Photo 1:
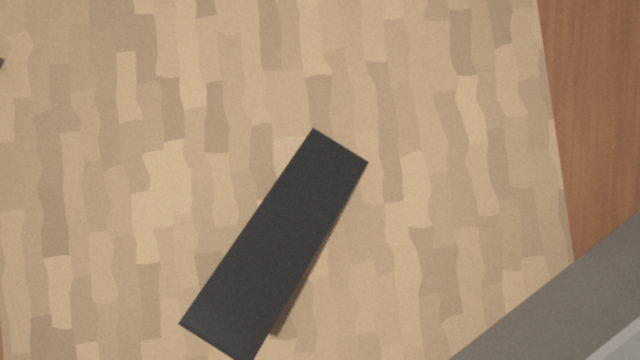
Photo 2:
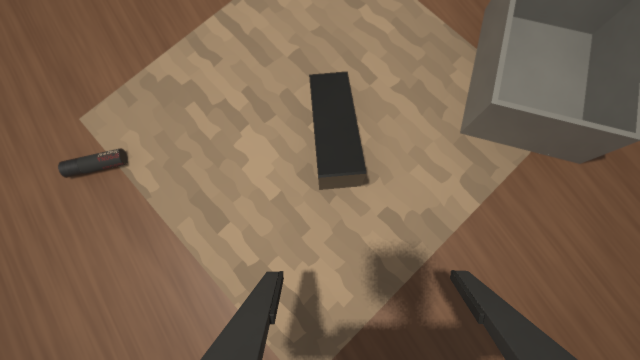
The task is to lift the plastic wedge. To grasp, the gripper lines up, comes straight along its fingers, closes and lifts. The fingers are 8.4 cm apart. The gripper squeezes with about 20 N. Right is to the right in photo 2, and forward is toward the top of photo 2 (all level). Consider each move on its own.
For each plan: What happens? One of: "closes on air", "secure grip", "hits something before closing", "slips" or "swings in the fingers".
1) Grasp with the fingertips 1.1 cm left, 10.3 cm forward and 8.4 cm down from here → secure grip
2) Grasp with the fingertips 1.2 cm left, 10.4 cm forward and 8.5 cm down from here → secure grip
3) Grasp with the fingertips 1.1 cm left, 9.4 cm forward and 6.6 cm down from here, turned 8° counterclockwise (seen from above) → slips
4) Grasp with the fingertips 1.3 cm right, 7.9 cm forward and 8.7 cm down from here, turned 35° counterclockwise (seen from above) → slips
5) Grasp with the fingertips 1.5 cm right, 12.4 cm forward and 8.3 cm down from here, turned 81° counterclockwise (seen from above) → hits something before closing
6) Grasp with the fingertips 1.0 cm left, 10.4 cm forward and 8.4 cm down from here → secure grip
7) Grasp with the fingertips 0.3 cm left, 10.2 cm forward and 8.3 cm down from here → secure grip
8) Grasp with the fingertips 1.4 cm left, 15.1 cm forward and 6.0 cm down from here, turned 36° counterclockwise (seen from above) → closes on air
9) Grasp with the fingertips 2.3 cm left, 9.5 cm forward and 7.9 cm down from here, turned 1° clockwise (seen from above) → secure grip
